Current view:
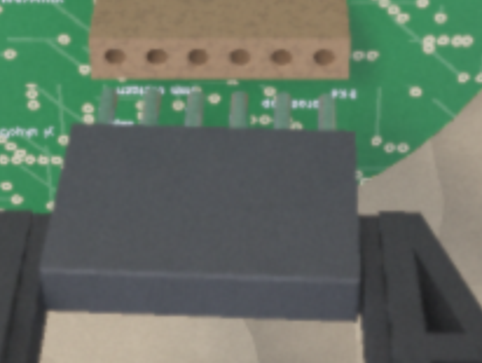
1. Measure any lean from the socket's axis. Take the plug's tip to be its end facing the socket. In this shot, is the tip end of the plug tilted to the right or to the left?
It's tilted to the right.
